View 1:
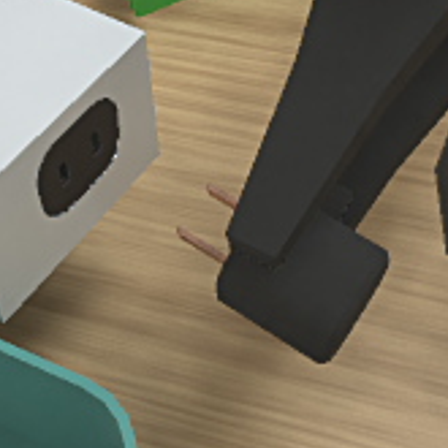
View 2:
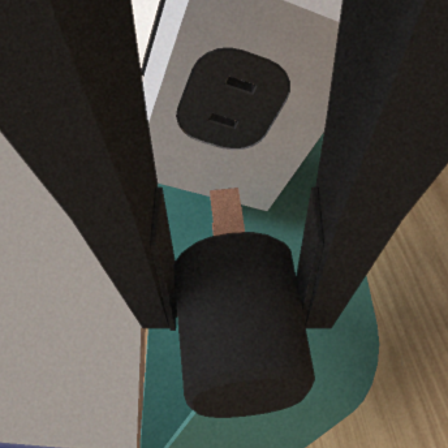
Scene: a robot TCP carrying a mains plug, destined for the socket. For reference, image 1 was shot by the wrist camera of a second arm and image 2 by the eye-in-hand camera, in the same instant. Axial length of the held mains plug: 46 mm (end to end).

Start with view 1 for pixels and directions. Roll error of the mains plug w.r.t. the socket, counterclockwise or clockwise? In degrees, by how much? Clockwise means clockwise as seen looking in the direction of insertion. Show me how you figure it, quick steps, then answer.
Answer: Across its tip, its midline runs from [176, 234] to [209, 185]
Matched to the socket, that would run from [176, 229] to [210, 190]
So it's rolled about 21° counterclockwise
Final answer: 21° counterclockwise
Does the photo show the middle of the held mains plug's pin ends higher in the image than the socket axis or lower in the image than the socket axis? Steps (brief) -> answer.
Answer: Tip at [193, 209], socket at [80, 158]
Gap along the axis ≈ 34.3 mm
Pushed straight in, it lands at [80, 153]
Its miss has a component of 3.9 px up in the image
Scale that way ≈ 3.96 px/mm
Offset = 3.9 / 3.96 = 1.0 mm
Final answer: higher
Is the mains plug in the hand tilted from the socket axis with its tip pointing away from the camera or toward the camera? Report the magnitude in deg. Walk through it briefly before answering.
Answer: If it were straight, the mains plug would be seen about 67° from end-on
It's seen about 74° from end-on
Its tail end leans 74 - 67 = 7° away from the camera, so its tip points toward the camera
Final answer: 7° toward
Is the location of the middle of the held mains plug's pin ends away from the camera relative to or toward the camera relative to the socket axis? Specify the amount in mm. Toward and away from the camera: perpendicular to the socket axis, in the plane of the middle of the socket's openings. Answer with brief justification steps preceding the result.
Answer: View 1: tip at [193, 209], socket at [80, 158]
View 2: tip at [224, 206], socket at [231, 104]
Let g be the gap along the axis, d the offset away from view 1's camera, and s the offset downward in view 1
s ≈ -1.0 mm
In view 1 it looks 29.2 mm out along the axis: 0.86 g + 0.5 d = 29.2
In view 2 it looks -1.2 mm across the axis (right is positive): 0.98 d + 0.22 s = -1.2
Solving: g = 34.5 mm, d = -1.0 mm
Final answer: 1.0 mm toward
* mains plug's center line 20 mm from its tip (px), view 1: [263, 252]
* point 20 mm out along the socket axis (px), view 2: [230, 161]
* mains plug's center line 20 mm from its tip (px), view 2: [234, 283]
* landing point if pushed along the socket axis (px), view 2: [227, 101]
